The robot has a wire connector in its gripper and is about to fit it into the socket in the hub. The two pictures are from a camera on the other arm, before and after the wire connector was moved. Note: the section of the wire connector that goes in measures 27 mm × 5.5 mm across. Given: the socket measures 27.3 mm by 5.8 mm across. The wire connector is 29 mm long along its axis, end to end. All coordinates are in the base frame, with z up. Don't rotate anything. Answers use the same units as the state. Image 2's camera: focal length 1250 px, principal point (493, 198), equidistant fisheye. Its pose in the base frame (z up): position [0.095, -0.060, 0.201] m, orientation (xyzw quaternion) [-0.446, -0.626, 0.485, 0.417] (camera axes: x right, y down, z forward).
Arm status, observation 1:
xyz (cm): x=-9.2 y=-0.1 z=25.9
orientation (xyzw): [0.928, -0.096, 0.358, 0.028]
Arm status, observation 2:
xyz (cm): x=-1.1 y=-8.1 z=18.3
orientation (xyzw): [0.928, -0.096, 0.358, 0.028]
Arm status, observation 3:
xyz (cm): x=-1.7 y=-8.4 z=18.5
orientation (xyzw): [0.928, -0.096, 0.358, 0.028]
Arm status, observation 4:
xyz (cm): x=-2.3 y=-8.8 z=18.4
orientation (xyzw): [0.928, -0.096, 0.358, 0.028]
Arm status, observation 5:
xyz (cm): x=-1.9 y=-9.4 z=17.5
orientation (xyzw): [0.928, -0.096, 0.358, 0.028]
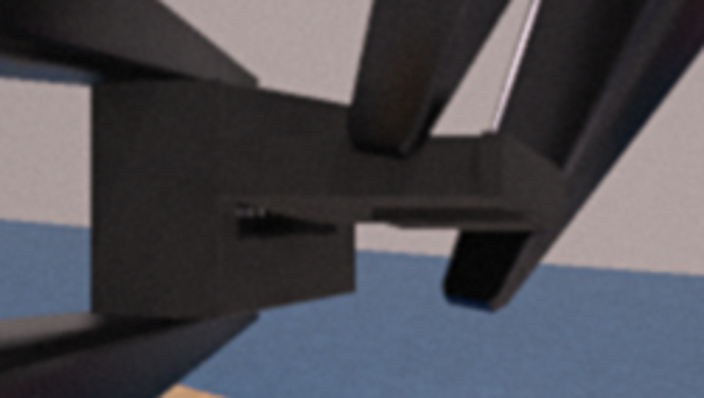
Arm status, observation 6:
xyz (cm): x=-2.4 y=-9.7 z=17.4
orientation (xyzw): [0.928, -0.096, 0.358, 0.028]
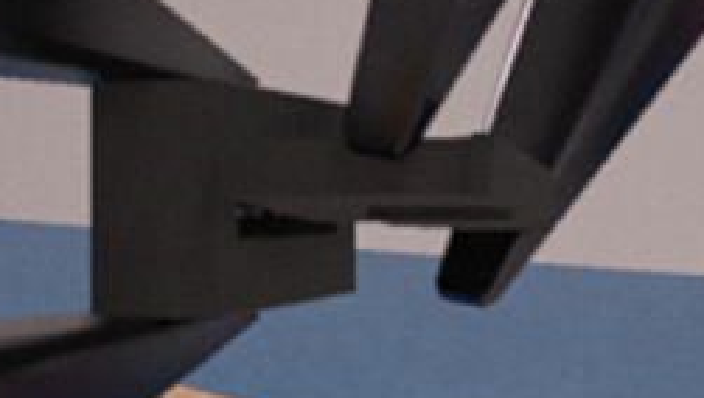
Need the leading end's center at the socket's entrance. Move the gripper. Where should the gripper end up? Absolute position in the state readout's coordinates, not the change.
x=-3.0 y=-9.7 z=17.0
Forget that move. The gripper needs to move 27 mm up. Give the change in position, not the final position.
x=0.0 y=0.0 z=2.7
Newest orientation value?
[0.928, -0.096, 0.358, 0.028]
